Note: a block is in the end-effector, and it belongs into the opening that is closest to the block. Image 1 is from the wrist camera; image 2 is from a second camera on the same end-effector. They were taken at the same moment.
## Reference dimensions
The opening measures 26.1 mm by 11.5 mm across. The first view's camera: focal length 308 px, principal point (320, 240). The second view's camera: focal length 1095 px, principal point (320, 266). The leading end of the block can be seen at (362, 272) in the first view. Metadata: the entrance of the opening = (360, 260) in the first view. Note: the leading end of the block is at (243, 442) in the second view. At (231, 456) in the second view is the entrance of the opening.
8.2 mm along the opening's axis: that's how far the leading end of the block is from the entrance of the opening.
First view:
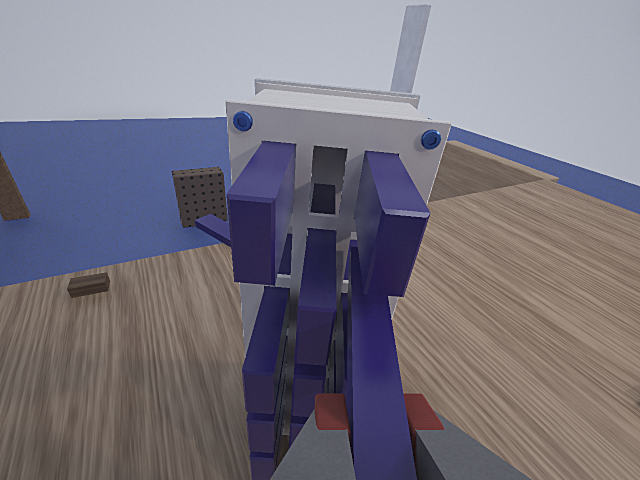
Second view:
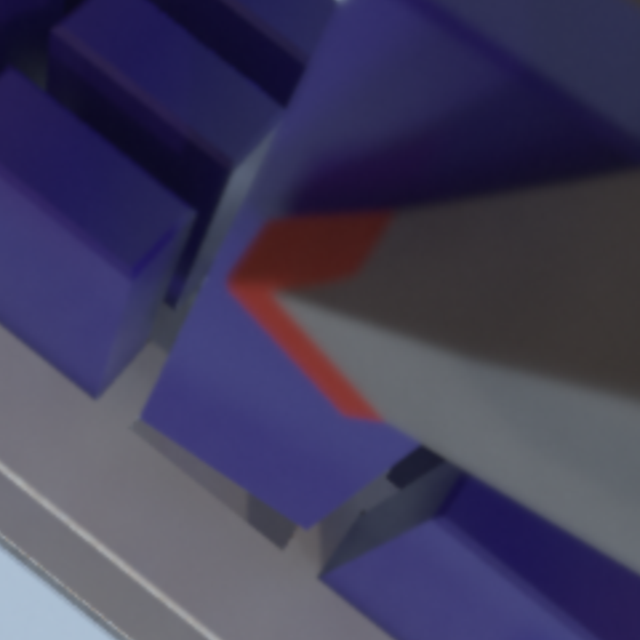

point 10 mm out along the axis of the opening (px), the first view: (362, 275)
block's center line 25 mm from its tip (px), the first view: (365, 322)
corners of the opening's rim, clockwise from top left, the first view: (351, 231), (380, 234), (369, 285), (342, 282)
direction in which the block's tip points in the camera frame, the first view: [0.08, -0.54, 0.84]
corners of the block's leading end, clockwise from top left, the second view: (185, 363), (336, 464), (302, 522), (146, 418)
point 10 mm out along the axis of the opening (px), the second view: (246, 437)
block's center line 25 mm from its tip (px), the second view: (295, 378)
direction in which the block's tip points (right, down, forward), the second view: [-0.29, 0.42, 0.86]
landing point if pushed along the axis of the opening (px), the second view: (230, 457)
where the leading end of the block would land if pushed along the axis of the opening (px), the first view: (361, 260)

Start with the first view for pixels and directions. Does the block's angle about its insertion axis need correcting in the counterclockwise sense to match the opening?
No.

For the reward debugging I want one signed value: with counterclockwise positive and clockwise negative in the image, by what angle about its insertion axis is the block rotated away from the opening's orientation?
5°

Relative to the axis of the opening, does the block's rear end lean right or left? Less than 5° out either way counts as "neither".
neither

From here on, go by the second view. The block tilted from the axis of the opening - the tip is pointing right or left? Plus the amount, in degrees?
1° left
